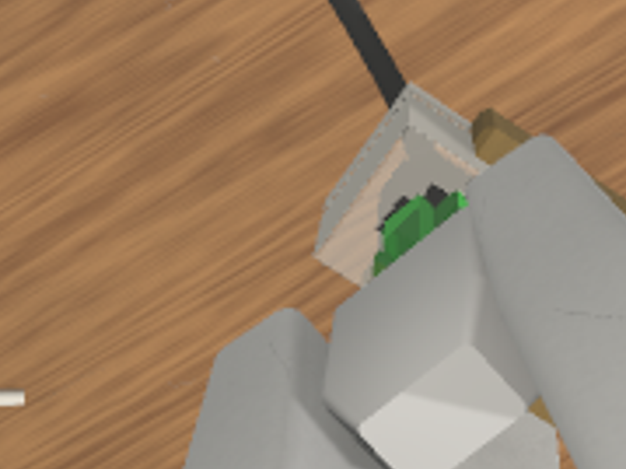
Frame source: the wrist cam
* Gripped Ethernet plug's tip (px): (435, 243)
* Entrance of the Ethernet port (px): (427, 237)
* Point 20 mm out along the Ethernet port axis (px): (429, 302)
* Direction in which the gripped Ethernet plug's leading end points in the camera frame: [-0.03, -0.27, 0.96]
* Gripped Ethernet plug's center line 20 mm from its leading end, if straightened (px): (438, 321)
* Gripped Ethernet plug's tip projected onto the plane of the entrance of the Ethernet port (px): (433, 191)

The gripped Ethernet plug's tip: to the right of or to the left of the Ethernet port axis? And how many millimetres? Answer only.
0.8 mm right

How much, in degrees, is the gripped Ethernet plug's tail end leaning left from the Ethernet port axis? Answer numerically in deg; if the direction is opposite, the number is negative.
0

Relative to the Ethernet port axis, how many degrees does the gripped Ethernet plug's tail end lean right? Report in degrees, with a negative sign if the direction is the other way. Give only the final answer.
0

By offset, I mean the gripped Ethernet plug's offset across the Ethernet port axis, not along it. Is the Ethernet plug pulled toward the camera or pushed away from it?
pulled

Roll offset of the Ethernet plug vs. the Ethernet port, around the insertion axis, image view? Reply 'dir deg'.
cw 15

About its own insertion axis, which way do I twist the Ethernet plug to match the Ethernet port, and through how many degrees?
Counterclockwise, through 15 degrees.
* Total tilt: 0°
